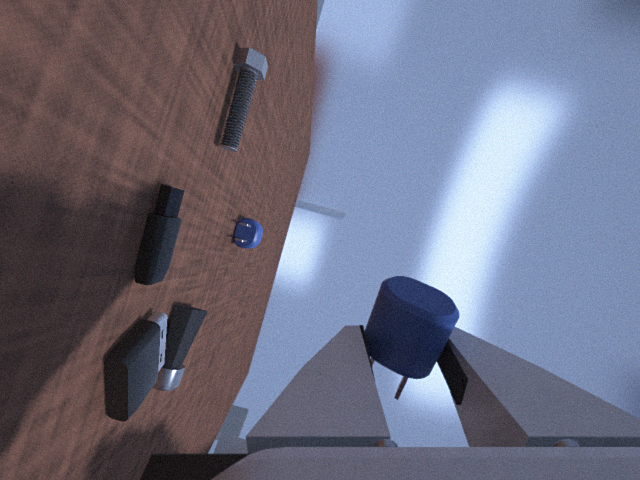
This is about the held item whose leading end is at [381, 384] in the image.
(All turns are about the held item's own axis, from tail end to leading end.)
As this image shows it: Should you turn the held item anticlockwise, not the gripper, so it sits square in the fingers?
yes
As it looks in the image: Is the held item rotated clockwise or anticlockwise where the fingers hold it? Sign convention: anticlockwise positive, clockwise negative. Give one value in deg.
-29
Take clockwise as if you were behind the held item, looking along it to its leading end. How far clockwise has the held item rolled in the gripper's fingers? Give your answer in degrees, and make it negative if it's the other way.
29
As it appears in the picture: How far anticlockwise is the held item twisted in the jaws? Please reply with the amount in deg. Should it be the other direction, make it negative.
-29
